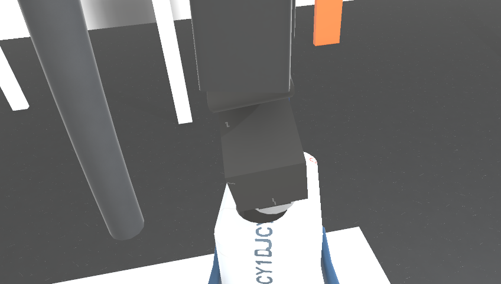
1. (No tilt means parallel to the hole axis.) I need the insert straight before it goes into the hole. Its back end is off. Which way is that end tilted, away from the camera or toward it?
Toward the camera.

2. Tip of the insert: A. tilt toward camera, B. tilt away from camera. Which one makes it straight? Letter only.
A

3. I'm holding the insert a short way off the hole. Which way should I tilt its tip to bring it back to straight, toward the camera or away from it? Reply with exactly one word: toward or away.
toward

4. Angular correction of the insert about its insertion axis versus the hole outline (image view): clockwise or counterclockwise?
clockwise

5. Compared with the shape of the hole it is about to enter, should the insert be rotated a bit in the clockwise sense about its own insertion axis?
Yes

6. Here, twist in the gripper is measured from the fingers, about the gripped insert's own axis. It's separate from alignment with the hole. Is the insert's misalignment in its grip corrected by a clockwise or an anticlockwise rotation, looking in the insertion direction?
Clockwise

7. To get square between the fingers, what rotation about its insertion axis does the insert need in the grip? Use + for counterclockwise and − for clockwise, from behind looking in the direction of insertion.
-11°

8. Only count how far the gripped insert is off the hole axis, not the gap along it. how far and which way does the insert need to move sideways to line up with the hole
2.9 mm left

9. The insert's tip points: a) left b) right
b
